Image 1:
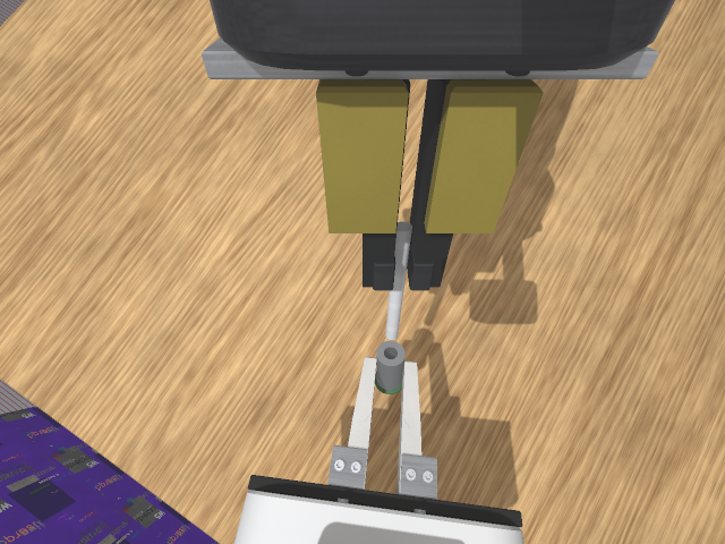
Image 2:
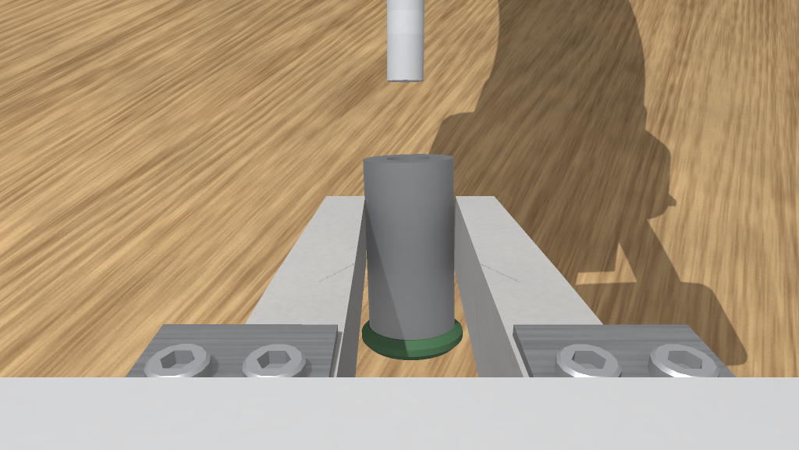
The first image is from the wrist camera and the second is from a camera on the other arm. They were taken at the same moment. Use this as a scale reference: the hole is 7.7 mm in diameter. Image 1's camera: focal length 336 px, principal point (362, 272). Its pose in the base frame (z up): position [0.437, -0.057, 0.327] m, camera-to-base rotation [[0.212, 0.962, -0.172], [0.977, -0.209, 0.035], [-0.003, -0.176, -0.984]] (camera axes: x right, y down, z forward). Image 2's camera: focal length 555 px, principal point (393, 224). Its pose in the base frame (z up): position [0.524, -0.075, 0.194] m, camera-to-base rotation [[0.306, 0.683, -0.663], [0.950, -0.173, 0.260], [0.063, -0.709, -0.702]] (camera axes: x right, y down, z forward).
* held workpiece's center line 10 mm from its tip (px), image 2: (405, 22)
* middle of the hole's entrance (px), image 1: (390, 353)
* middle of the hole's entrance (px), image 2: (408, 158)
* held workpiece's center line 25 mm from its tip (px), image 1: (394, 306)
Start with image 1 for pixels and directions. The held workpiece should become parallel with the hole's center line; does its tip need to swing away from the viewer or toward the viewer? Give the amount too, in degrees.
1.3 deg away
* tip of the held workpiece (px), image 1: (391, 335)
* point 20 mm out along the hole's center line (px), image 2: (405, 40)
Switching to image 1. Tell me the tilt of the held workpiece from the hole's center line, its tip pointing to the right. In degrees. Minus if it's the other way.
-1.6
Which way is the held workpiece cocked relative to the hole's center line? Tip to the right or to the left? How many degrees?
1.6 deg left
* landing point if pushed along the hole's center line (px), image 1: (390, 347)
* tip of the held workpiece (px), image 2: (405, 81)
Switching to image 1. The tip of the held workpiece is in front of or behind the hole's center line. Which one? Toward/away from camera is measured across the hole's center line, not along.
behind
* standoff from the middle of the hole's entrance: 0.0134 m
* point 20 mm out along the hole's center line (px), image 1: (391, 333)
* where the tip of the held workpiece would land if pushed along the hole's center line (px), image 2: (407, 156)
